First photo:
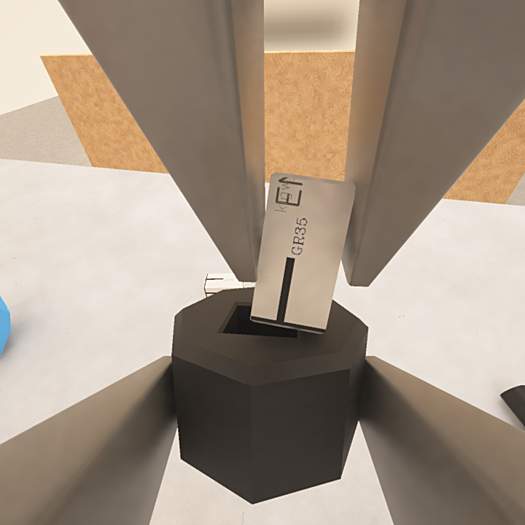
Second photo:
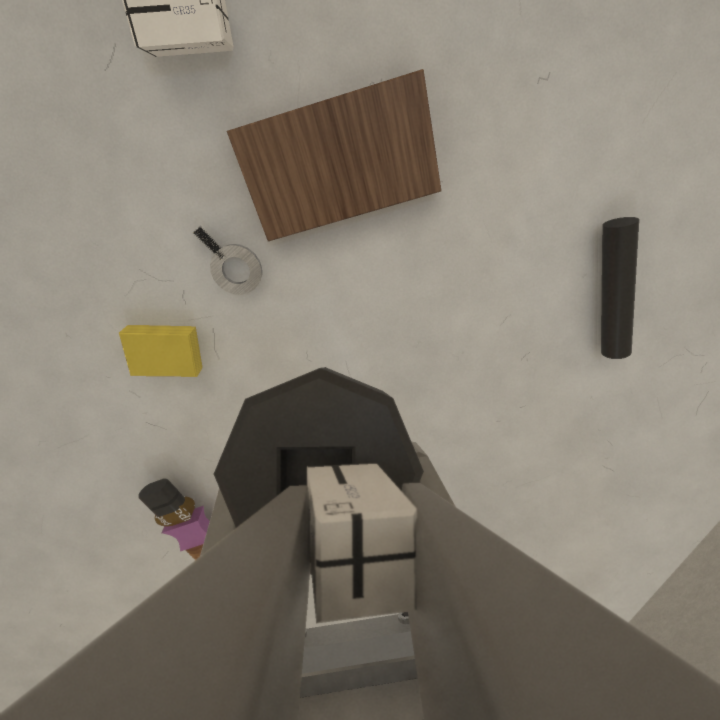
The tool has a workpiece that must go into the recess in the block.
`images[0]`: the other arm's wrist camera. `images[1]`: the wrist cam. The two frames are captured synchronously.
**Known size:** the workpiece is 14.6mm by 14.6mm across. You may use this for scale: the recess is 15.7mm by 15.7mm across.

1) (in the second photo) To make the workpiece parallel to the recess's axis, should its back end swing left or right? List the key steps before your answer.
Tip at (341, 498)
20 mm back along its center line: (358, 539)
If it were straight, that would be at (340, 541)
The difference has a component of 16.9 px right
At about 6.19 px/mm, that's 16.9 / 6.19 = 2.7 mm
Its back end leans asin(2.7 / 20) = 8° that way, so its tip points left
So: Left
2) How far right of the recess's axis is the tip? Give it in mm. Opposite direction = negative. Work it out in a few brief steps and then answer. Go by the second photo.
Tip at (341, 498), recess at (316, 486)
Gap along the axis ≈ 2.1 mm
Pushed straight in, it lands at (341, 495)
Its miss has a component of 26.7 px right
Scale that way ≈ 4.59 px/mm
Offset = 26.7 / 4.59 = 5.8 mm
So: 5.8
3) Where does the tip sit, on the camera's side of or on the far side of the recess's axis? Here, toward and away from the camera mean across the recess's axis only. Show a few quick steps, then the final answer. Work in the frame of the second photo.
The second photo: tip at (341, 498), recess at (316, 486)
The first photo: tip at (287, 313), recess at (263, 317)
Let g be the gap along the axis, d the offset away from the second photo's camera, and s the offset to the right in the second photo
s ≈ 5.8 mm
In the second photo it looks 1.2 mm out along the axis: 0.31 g + 0.95 d - 0.1 s = 1.2
In the first photo it looks 0.7 mm out along the axis: 0.91 g - 0.41 d - 0.11 s = 0.7
Solving: g = 2.0 mm, d = 1.2 mm
So: Far side
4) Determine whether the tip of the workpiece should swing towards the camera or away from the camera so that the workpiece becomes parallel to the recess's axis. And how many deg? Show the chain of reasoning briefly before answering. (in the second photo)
Tip at (341, 498)
20 mm back along its center line: (358, 539)
If it were straight, that would be at (340, 541)
The difference has a component of 3.2 px towards the camera
At about 6.25 px/mm, that's 3.2 / 6.25 = 0.5 mm
Its back end leans asin(0.5 / 20) = 1° that way, so its tip points away from the camera
So: Towards, 1°
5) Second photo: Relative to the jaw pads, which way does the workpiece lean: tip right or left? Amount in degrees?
Left, 8°
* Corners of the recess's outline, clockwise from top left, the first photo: (237, 302), (298, 305), (297, 336), (221, 331)
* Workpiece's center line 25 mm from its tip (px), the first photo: (308, 198)
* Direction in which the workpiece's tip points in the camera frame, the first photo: [-0.14, 0.96, 0.25]
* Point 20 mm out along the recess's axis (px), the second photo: (307, 524)
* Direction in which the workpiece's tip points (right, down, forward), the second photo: [-0.18, 0.02, 0.98]
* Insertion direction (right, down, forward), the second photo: [-0.04, 0.01, 1.00]
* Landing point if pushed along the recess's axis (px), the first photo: (287, 322)
